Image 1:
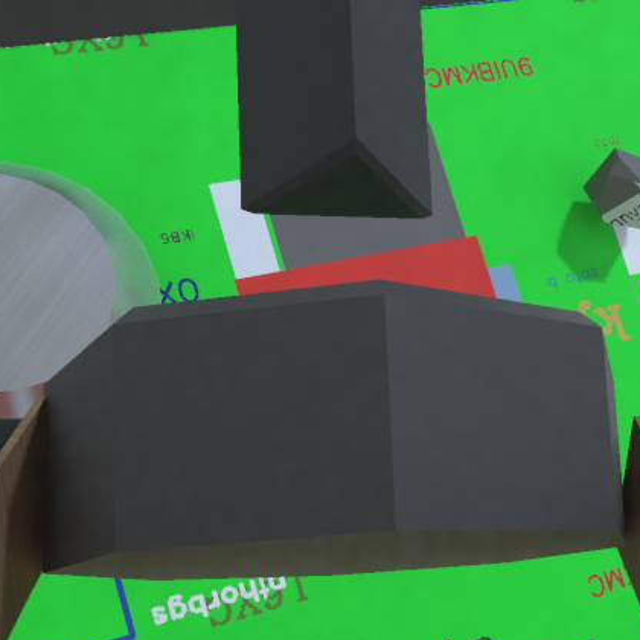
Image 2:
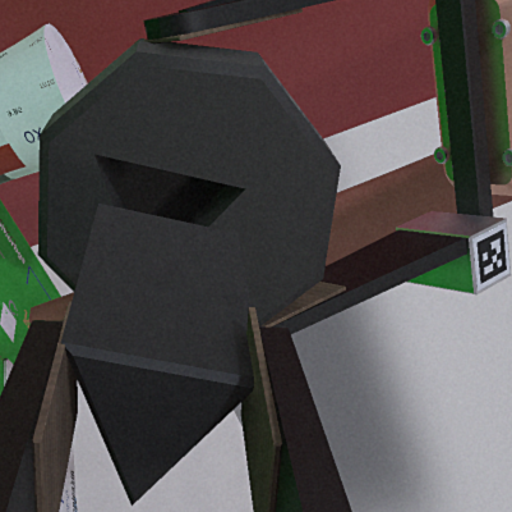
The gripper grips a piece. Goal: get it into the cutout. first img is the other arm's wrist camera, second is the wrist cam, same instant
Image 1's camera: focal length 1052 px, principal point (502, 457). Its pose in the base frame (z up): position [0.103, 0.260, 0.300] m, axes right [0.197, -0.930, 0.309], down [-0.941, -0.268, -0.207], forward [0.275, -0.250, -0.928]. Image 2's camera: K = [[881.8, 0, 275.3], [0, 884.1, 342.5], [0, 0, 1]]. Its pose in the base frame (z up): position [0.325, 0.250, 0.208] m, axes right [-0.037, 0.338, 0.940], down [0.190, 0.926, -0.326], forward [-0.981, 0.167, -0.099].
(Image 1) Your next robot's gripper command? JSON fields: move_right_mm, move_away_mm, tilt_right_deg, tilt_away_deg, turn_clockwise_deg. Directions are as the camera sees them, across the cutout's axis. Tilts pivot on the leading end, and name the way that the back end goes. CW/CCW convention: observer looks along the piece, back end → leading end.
{"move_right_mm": 0.5, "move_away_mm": 0.1, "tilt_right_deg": 0, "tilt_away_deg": 0, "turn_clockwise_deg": 0}
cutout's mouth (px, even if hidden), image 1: (356, 375)
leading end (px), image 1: (344, 197)
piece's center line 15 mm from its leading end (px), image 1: (339, 85)
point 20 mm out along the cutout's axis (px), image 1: (349, 218)
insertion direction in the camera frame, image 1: [0.06, 0.99, -0.15]
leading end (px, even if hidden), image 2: (161, 254)
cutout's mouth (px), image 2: (162, 213)
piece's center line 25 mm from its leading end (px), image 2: (158, 309)
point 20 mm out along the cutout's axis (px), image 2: (160, 246)
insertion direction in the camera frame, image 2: [-0.10, -0.43, 0.90]
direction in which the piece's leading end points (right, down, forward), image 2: [-0.10, -0.44, 0.89]
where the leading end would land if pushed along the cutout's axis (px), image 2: (163, 215)
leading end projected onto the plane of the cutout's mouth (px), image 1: (352, 375)
